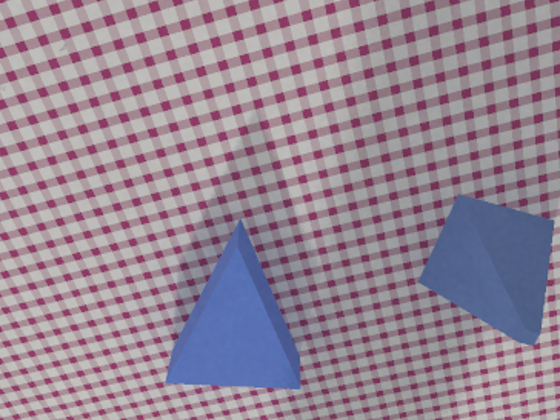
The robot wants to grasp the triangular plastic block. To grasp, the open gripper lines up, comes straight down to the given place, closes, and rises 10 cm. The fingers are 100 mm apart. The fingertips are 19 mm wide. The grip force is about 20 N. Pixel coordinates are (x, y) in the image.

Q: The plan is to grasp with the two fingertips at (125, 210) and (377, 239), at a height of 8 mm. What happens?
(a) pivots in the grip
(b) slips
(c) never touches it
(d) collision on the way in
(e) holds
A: e
